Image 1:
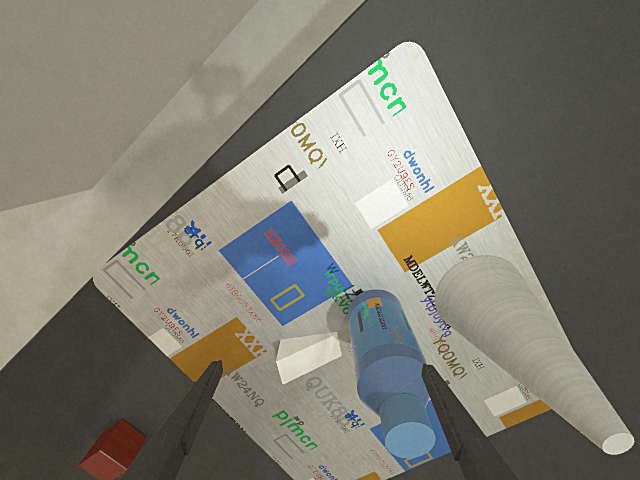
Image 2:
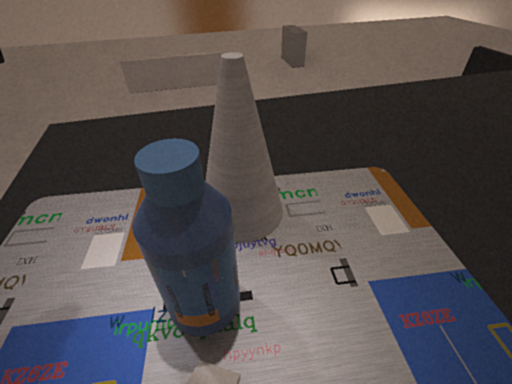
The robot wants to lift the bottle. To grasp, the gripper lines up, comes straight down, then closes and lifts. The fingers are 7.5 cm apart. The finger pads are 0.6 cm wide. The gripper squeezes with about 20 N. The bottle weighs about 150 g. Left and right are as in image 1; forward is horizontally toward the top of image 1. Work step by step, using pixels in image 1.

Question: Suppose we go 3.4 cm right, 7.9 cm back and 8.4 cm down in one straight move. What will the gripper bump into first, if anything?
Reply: Path of the gripper's tip: [321, 367] to [369, 370]
Height above the table: 15.9 cm to 7.5 cm
After 9.2 cm, a finger hits the bottle at [422, 375].
Answer: The bottle
